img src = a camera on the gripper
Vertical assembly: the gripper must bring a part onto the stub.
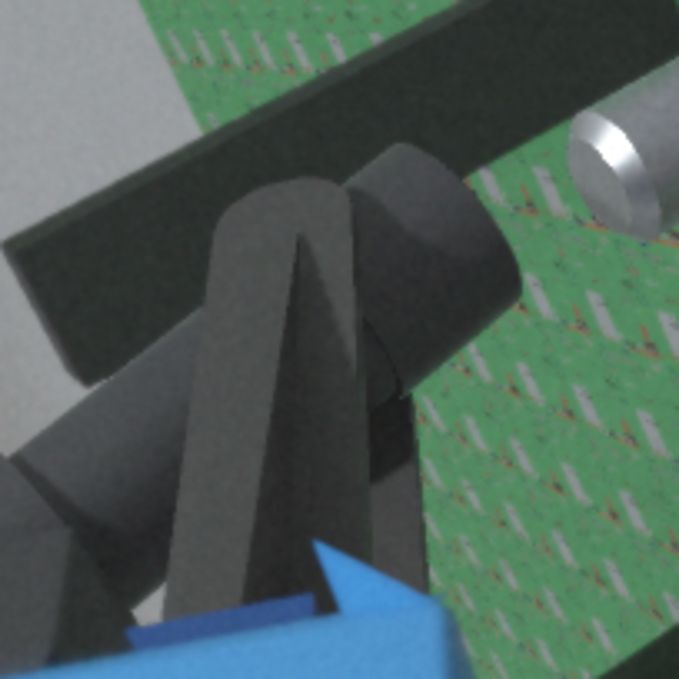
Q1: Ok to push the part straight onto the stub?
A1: Not yet. Swing the part's back end 9° up in the image, pivoting on its leading end. Shift the part 3 mm down in the image and 1 mm toward the camera. Then push it straight on.
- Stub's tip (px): (598, 186)
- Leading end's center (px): (456, 223)
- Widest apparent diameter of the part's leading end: 200 px
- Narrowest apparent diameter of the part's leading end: 66 px
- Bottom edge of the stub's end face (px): (625, 233)
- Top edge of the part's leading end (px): (394, 144)
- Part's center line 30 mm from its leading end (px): (173, 450)
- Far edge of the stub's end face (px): (580, 196)
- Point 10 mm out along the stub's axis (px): (502, 242)
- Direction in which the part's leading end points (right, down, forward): [0.74, -0.60, 0.30]
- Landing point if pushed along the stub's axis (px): (575, 155)
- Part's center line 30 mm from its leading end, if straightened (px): (140, 403)
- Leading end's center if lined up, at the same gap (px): (478, 255)
